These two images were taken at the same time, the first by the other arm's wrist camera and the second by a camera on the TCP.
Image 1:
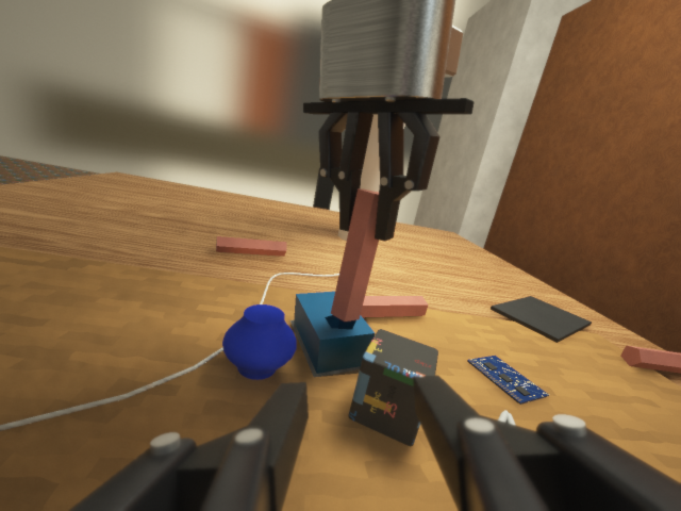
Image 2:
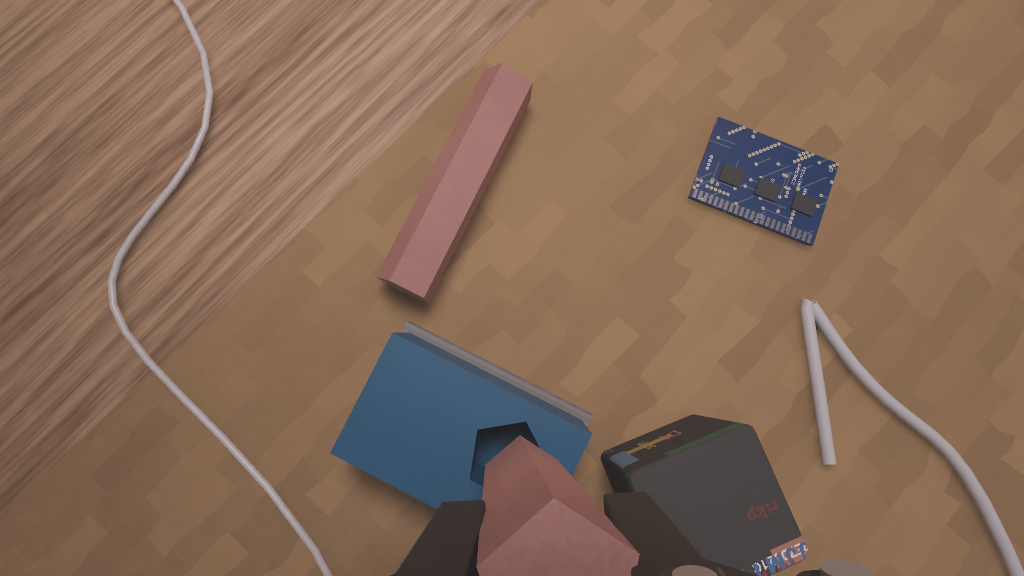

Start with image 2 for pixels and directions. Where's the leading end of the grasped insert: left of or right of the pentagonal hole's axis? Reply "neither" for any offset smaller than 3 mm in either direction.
right

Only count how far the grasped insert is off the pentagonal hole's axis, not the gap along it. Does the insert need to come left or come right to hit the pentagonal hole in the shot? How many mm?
Left, 4.2 mm

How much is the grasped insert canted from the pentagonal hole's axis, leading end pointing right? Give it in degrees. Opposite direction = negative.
-3

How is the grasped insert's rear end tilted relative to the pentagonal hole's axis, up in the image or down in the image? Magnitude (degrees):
up, 5°

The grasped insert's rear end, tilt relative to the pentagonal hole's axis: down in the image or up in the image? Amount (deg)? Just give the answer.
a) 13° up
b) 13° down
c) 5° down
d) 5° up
d

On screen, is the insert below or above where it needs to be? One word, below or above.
below

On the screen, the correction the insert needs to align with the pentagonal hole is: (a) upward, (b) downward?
(a) upward
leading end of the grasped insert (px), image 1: [344, 314]
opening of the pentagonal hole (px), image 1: [341, 321]
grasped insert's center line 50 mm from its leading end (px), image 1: [361, 244]
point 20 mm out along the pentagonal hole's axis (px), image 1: [344, 295]
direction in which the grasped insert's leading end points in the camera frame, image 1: [-0.20, 0.94, 0.28]
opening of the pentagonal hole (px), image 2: [507, 459]
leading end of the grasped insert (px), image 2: [522, 474]
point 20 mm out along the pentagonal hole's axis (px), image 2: [505, 478]
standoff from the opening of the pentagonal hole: 8.1 mm
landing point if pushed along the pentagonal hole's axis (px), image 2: [521, 467]
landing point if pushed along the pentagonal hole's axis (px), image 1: [343, 324]
